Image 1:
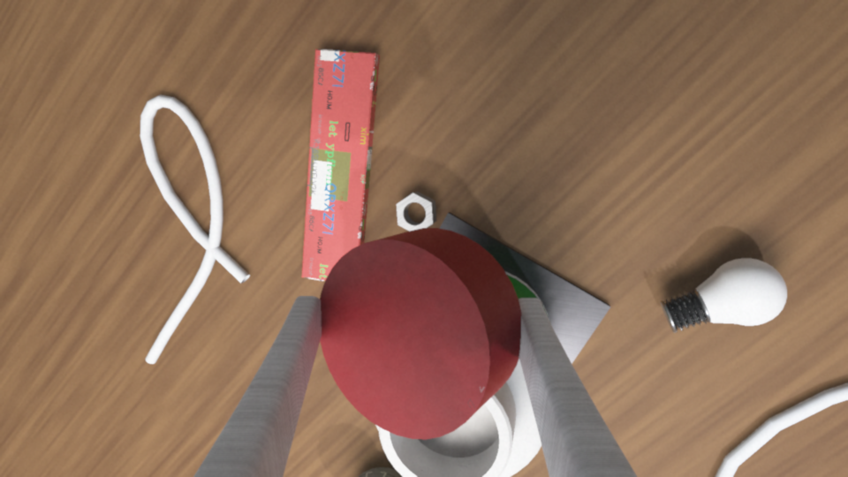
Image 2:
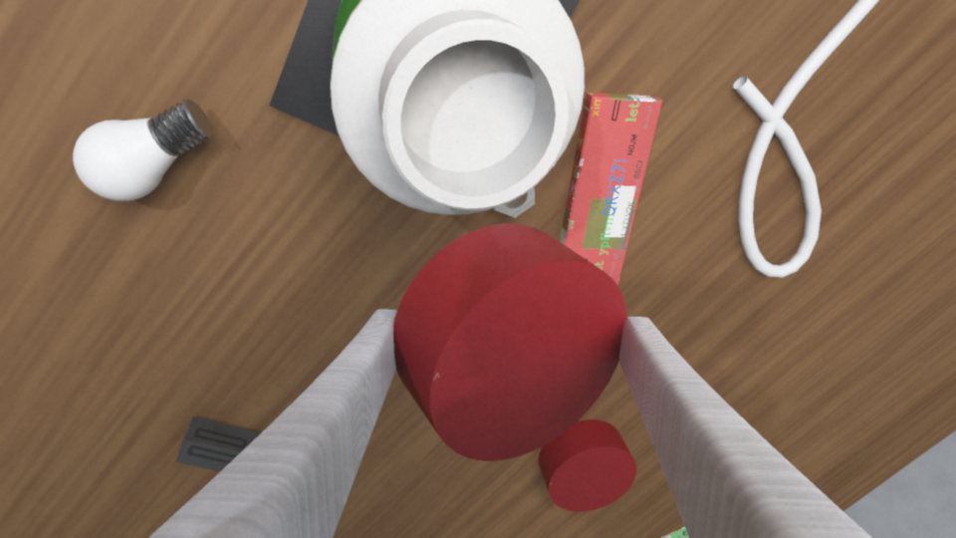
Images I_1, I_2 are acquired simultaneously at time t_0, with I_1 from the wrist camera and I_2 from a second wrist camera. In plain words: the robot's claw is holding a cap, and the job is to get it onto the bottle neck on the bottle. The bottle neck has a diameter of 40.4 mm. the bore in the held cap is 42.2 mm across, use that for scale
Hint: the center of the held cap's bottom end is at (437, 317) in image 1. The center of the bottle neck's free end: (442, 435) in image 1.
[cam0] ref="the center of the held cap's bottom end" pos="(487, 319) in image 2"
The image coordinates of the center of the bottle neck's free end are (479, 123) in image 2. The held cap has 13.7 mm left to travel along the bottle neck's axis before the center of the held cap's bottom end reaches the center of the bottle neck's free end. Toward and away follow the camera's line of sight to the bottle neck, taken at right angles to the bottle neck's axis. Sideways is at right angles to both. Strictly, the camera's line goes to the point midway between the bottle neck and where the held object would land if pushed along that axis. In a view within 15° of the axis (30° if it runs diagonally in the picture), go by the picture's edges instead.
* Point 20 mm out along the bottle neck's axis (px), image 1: (427, 475)
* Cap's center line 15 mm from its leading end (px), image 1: (405, 335)
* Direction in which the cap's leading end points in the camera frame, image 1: [0.53, -0.16, 0.83]
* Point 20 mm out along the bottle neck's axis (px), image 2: (501, 153)
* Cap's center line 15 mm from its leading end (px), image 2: (524, 355)
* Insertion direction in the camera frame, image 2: [-0.18, -0.49, 0.85]
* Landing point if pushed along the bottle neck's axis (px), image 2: (476, 288)
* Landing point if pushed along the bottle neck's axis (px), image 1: (447, 302)

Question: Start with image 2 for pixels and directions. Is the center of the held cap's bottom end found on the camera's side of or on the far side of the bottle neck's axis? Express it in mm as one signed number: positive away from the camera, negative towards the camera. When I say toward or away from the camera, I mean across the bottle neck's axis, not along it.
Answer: 37

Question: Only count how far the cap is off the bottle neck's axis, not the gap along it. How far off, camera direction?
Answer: 37 mm too far from the camera.

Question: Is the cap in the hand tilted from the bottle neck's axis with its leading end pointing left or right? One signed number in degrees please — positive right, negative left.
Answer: -17

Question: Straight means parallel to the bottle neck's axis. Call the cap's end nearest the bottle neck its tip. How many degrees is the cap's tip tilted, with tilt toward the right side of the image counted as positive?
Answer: -17°

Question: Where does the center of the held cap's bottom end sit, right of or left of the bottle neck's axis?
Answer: Left

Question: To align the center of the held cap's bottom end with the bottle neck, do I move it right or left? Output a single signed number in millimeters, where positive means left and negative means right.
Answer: -17

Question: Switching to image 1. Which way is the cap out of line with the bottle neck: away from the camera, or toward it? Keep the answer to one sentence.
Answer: It is out of line toward the camera.

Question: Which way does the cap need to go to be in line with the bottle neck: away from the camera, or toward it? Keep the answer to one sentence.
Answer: It needs to go away from the camera.
